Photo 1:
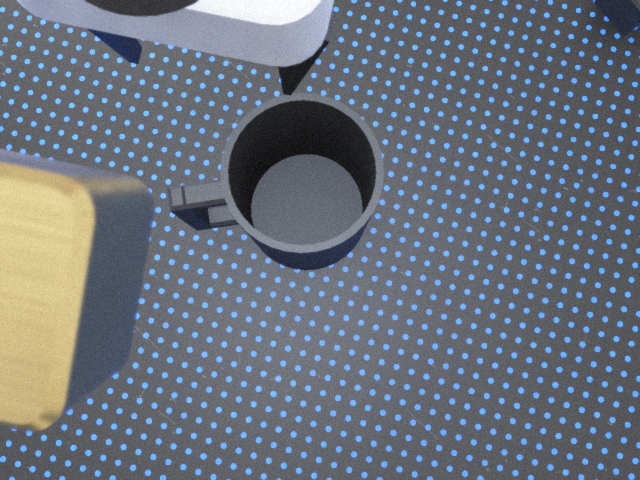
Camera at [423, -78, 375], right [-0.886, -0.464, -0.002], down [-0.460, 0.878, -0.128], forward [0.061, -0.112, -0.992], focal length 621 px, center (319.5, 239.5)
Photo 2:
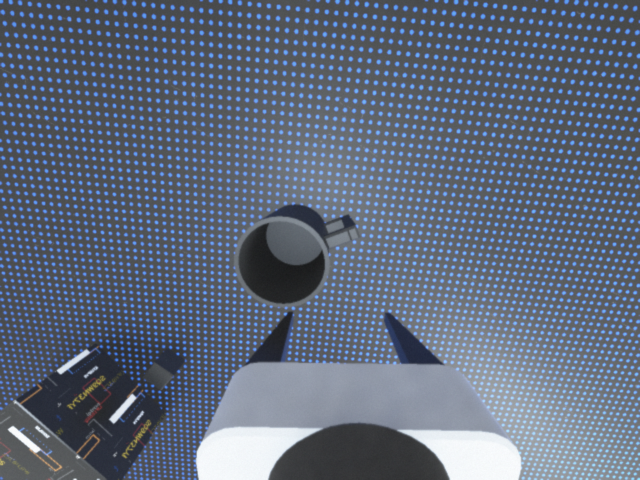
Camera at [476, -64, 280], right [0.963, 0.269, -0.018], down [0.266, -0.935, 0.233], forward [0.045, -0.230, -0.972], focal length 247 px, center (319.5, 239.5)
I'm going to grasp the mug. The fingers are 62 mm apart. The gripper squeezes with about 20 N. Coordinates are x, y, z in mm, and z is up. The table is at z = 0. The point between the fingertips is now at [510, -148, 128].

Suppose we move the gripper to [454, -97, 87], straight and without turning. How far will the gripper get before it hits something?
About 66 mm

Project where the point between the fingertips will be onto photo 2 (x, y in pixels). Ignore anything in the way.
[286, 213]

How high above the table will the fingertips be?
87 mm

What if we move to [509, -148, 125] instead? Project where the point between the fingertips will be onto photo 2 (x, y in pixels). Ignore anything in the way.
[337, 313]

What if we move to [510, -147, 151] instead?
[342, 334]

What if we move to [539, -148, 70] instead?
[365, 290]

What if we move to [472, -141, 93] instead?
[293, 273]
